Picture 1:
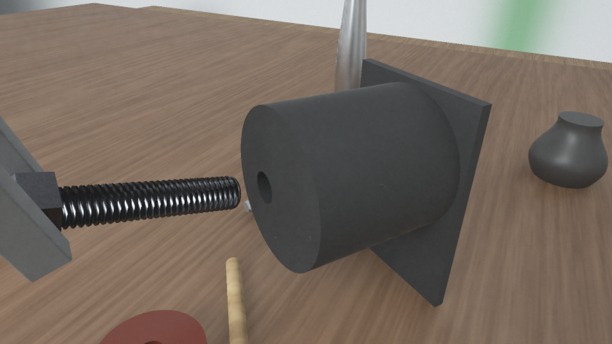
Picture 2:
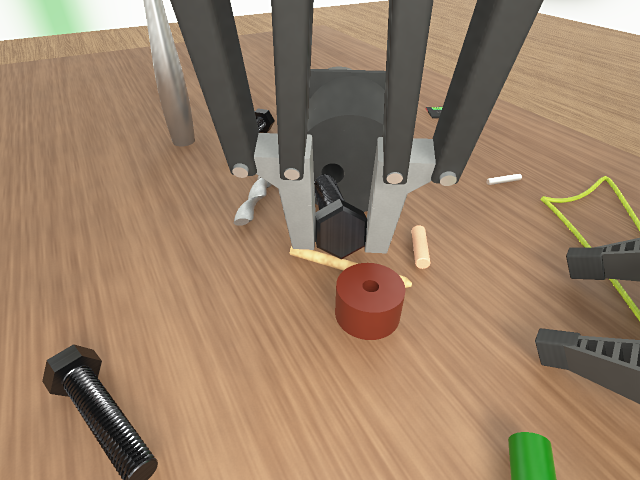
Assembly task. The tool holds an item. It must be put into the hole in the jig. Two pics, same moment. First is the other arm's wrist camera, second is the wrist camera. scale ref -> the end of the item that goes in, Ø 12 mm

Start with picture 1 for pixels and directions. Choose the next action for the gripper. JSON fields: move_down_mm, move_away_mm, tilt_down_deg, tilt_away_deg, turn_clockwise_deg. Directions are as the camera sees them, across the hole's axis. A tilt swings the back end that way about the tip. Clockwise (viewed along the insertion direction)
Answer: {"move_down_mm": 1.4, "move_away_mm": -3.5, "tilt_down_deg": 8, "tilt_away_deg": 16, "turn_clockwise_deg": 0}
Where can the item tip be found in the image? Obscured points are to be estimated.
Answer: [232, 192]
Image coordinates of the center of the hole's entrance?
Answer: [264, 187]
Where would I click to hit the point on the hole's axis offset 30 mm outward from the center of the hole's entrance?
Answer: [180, 210]
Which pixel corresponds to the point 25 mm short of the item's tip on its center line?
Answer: [164, 198]
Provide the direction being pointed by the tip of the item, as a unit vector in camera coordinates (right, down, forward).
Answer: [0.72, -0.05, 0.69]
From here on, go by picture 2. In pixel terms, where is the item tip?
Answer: [324, 185]
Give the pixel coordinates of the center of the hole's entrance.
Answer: [332, 173]
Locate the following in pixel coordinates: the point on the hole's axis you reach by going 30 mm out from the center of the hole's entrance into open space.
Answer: [330, 205]
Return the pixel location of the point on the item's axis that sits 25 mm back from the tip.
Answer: [330, 200]
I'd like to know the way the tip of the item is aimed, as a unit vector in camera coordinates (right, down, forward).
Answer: [-0.09, -0.40, 0.91]
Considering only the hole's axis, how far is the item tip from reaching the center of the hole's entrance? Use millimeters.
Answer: 11 mm
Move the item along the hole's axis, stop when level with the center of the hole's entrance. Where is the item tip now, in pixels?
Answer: [325, 174]
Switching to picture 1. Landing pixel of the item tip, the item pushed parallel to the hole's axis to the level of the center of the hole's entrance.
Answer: [260, 185]
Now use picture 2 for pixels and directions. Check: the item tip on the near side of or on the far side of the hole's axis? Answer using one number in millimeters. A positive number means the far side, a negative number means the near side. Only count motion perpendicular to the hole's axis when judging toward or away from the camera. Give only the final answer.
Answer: 1
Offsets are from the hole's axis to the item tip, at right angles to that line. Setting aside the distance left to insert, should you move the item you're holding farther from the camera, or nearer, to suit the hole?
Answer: Nearer
